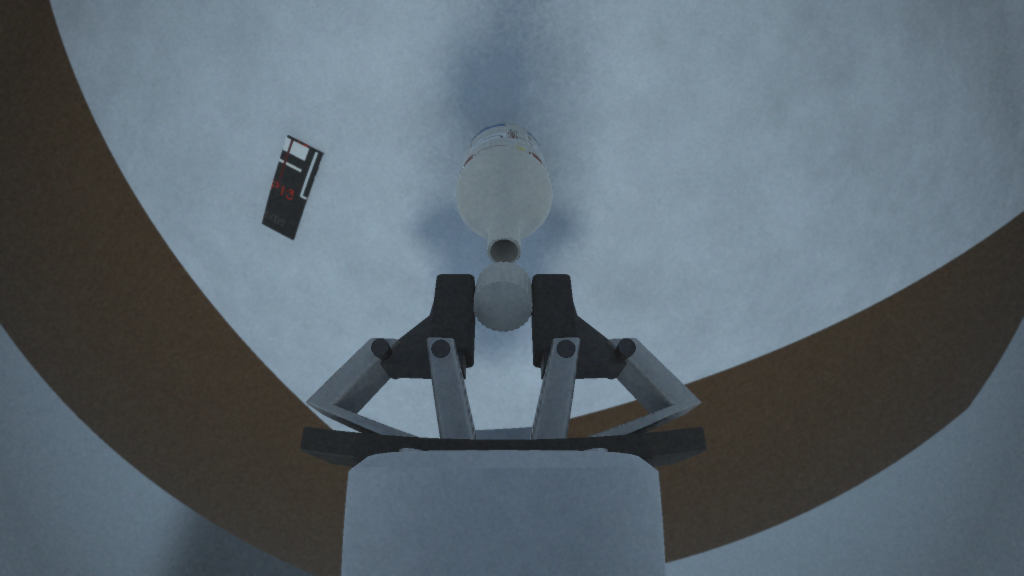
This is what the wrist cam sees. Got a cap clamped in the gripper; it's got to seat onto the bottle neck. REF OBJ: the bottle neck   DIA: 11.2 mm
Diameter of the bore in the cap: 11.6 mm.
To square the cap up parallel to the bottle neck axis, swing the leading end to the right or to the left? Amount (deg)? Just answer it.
Left, 2°

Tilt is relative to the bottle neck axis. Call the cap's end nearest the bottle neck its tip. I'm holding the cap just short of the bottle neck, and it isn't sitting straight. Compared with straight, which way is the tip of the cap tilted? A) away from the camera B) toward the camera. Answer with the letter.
A

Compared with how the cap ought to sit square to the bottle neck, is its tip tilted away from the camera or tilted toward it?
Away from the camera
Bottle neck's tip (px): (504, 251)
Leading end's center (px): (504, 286)
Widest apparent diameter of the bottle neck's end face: 34 px
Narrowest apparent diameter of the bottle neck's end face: 29 px
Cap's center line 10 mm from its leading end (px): (502, 305)
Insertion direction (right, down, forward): [0.00, -0.58, 0.82]
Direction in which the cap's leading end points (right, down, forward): [0.03, -0.48, 0.87]
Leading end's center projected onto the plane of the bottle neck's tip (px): (503, 251)
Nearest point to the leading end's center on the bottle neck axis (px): (504, 286)
